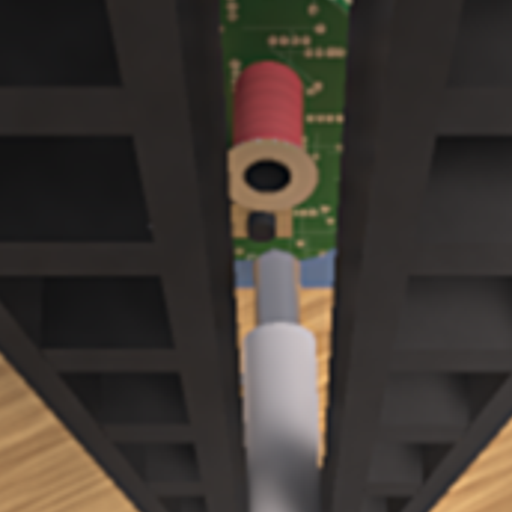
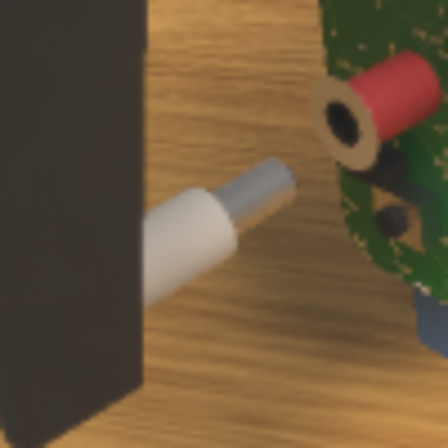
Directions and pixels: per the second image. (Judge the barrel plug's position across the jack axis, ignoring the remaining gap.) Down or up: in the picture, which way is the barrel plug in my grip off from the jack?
down
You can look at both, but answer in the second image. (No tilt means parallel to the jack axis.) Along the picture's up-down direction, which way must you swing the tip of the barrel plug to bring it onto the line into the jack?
Downward
